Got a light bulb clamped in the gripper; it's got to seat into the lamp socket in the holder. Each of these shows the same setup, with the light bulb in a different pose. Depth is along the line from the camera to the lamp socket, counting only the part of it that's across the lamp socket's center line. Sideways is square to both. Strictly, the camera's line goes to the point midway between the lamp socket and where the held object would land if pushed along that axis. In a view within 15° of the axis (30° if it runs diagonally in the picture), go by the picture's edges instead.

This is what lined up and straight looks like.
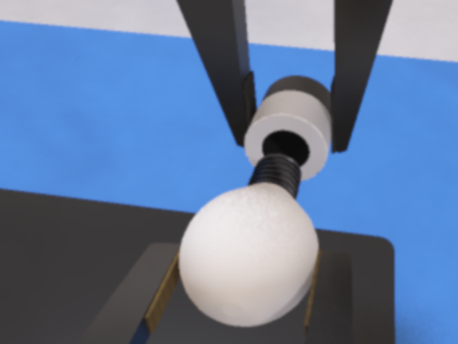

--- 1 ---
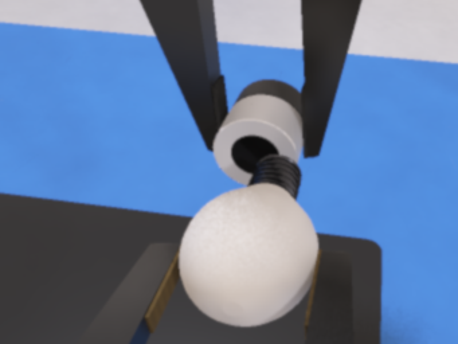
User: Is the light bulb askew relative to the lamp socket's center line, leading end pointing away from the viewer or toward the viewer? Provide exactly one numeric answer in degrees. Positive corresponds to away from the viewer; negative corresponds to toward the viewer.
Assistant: +1
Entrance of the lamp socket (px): (255, 155)
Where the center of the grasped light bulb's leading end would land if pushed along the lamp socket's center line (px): (284, 156)
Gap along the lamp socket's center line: 8.2 mm

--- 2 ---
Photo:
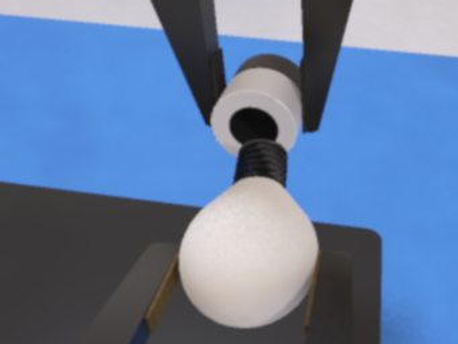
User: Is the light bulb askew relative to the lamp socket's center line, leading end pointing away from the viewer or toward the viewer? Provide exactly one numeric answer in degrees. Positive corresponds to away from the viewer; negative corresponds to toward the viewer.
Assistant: -9
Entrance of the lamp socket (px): (253, 128)
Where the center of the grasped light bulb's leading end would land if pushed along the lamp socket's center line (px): (272, 131)
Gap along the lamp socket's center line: 12.0 mm

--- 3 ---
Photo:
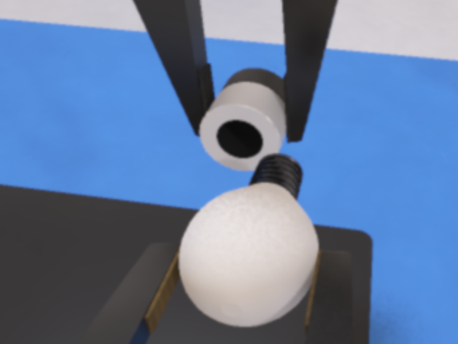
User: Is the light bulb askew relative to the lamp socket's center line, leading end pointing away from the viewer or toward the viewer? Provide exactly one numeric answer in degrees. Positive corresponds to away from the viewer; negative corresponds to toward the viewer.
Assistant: -1
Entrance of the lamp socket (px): (239, 139)
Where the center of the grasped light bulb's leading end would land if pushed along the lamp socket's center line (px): (290, 138)
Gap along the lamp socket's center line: 17.1 mm

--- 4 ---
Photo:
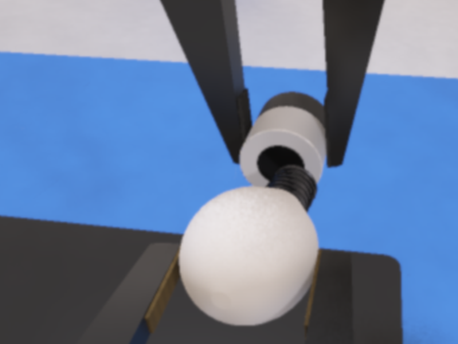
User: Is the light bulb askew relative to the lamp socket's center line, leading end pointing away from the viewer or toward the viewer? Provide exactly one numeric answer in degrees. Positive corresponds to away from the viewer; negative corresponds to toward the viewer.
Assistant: +3
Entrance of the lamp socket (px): (280, 165)
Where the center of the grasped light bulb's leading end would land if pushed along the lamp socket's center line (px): (301, 166)
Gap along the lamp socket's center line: 9.6 mm

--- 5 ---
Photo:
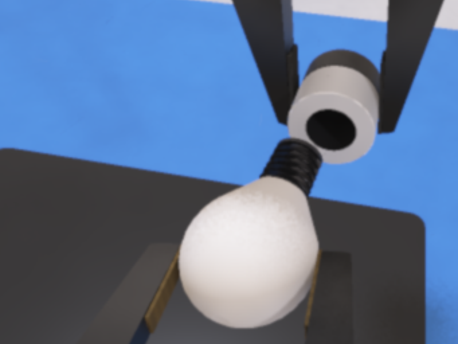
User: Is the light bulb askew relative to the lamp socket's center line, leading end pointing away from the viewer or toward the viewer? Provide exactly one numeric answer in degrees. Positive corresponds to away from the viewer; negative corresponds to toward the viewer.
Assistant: -15
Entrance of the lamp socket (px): (330, 130)
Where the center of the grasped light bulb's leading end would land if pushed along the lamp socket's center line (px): (306, 134)
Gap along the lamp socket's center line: 8.9 mm

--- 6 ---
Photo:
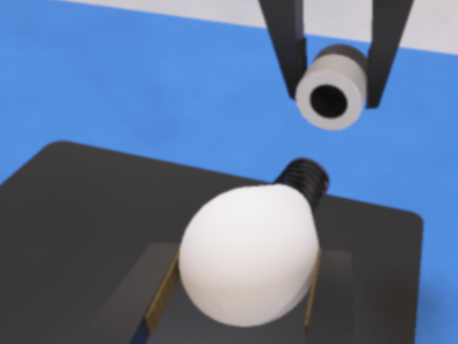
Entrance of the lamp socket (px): (328, 101)
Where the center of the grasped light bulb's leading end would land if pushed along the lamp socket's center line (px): (344, 93)
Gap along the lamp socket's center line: 51.3 mm

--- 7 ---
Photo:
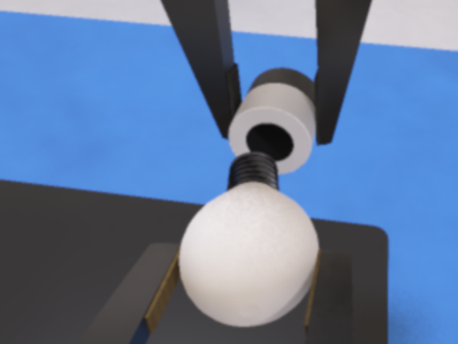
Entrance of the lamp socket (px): (269, 142)
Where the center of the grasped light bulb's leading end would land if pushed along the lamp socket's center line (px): (264, 142)
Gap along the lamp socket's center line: 13.5 mm
